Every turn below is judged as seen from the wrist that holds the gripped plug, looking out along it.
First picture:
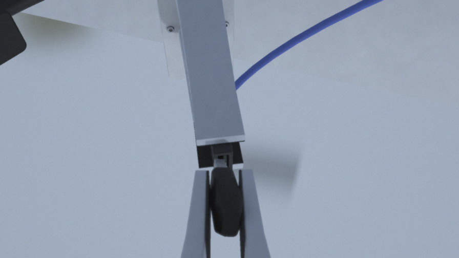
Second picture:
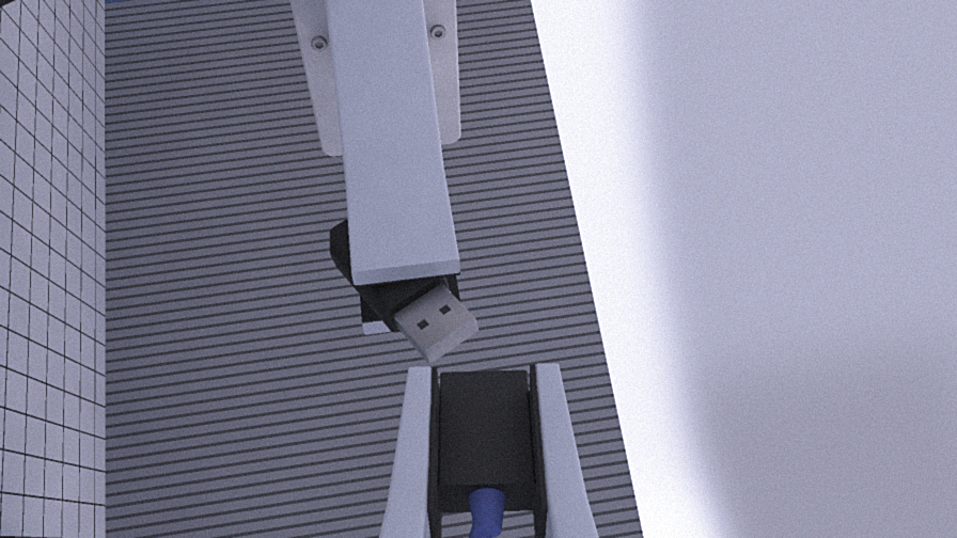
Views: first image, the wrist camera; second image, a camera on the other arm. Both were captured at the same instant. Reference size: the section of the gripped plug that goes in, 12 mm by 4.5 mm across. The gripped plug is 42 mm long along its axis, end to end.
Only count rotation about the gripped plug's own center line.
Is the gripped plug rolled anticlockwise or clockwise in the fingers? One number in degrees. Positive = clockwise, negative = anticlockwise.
7
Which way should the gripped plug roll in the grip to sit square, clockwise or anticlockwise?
anticlockwise
